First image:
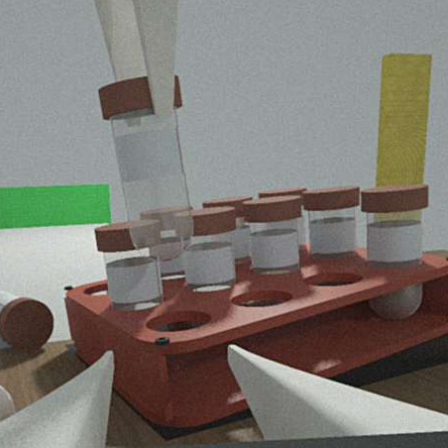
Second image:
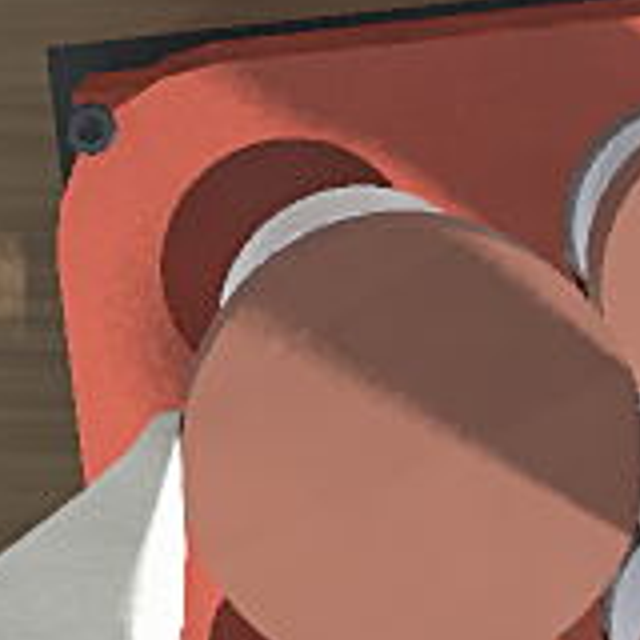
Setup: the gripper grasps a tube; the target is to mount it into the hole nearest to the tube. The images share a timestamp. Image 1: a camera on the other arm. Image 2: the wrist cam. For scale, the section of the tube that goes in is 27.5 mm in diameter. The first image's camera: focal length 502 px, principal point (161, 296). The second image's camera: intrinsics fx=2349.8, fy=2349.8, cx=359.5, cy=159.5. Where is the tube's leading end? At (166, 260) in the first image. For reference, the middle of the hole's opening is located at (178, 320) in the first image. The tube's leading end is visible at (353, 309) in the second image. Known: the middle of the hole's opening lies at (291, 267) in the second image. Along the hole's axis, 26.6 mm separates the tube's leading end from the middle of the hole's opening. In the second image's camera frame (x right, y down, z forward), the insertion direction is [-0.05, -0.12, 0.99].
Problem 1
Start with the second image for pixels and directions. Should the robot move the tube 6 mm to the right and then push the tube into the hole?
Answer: No. That move goes the wrong way. Tilt the tube's rear end 2.1° toward the bottom of the picture, pivoting on its tip. Move the tube 6 mm to the left. Then guide it straight in.
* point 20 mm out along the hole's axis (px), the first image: (173, 276)
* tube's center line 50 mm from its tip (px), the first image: (147, 142)
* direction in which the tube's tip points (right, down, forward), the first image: [0.16, 0.95, 0.25]
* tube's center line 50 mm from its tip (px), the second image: (391, 399)
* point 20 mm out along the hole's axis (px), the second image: (296, 299)
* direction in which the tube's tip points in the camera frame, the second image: [-0.06, -0.08, 0.99]
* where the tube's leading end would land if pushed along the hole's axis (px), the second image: (341, 266)
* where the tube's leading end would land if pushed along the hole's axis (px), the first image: (173, 317)
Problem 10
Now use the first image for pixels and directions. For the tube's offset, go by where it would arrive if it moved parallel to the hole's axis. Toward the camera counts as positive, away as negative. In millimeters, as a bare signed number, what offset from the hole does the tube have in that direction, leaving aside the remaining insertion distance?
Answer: -5
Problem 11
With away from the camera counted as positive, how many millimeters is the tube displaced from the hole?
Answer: 5 mm
